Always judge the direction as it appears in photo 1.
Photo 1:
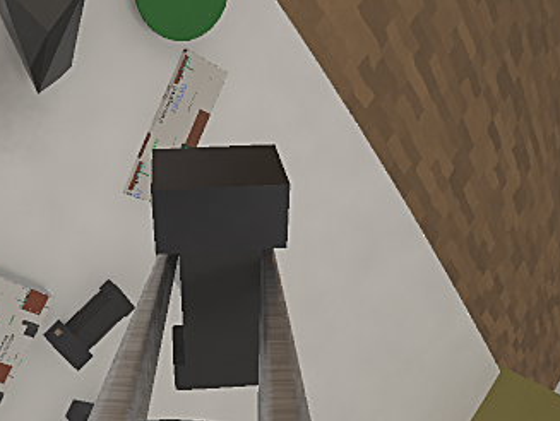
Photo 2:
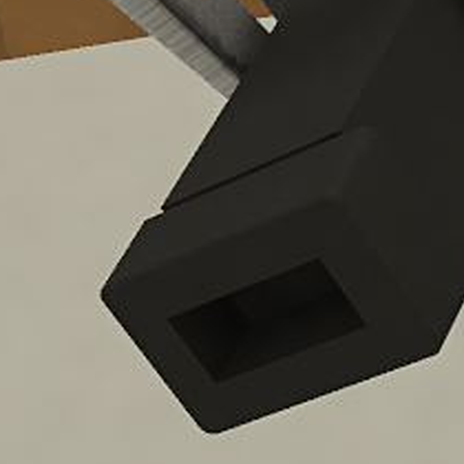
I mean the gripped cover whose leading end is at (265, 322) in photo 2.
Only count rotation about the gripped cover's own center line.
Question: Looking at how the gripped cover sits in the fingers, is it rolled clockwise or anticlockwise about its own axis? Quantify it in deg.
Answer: 8° anticlockwise

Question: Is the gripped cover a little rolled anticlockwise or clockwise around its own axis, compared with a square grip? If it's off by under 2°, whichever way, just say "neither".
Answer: Anticlockwise
